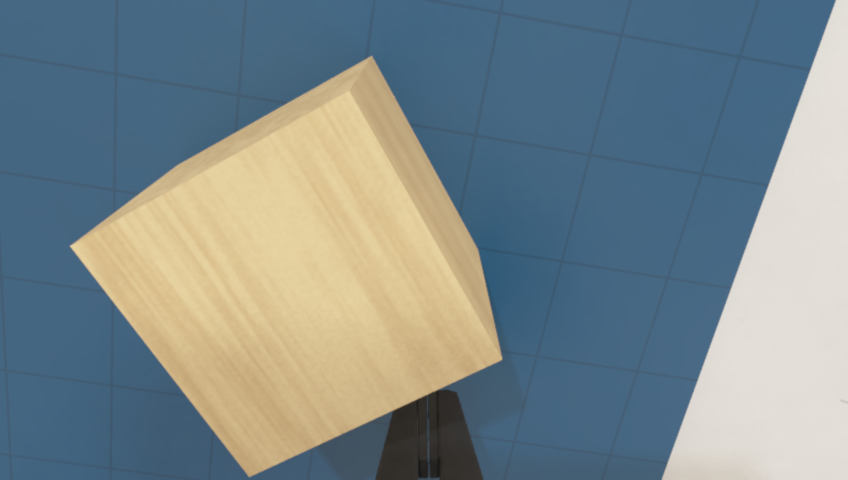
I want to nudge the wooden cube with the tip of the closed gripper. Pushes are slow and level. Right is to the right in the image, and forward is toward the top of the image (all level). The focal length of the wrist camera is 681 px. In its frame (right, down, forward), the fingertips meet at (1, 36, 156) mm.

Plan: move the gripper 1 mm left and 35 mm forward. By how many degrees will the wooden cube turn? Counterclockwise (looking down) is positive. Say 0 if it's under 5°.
14

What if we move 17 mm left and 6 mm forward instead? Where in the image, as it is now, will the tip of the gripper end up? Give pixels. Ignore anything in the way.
(350, 376)
